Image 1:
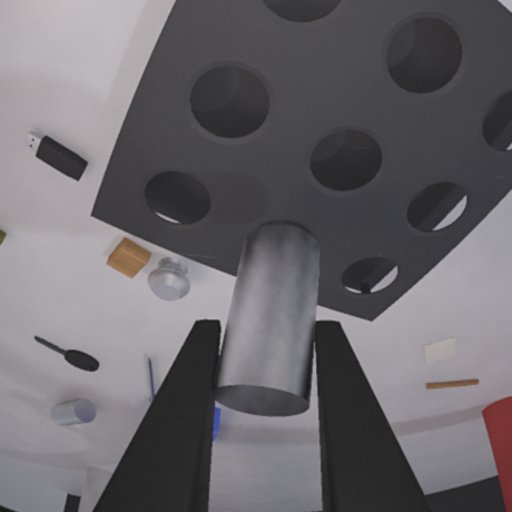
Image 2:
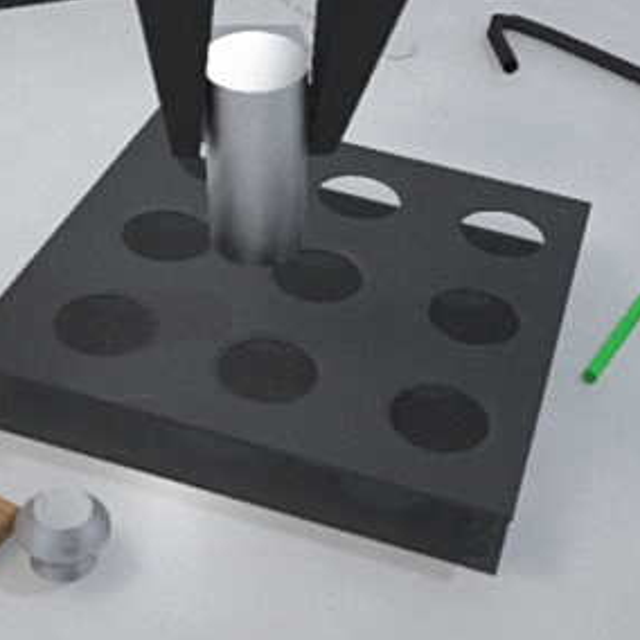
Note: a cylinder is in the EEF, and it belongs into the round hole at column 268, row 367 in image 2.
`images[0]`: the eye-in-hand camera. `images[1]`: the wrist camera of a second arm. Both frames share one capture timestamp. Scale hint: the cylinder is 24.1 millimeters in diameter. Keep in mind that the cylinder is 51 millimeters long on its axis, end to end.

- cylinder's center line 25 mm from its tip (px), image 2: [256, 154]
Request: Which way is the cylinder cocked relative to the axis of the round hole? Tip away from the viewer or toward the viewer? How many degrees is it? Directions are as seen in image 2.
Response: 6° away
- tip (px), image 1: [281, 250]
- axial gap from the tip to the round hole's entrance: 24.8 mm
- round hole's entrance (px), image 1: [281, 244]
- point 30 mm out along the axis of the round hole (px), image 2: [279, 271]
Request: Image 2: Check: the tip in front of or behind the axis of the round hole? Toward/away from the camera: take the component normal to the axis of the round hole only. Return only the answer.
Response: behind
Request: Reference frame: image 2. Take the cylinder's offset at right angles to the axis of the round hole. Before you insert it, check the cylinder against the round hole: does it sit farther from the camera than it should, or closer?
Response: Farther
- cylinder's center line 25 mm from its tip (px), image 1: [272, 317]
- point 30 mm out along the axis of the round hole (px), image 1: [282, 305]
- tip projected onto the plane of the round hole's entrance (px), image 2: [249, 313]
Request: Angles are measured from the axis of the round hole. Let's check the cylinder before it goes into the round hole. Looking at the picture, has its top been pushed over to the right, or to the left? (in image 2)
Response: Left
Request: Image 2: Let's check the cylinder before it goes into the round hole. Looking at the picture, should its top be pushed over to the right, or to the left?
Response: Right
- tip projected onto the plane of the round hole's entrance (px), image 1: [281, 201]
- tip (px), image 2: [257, 235]
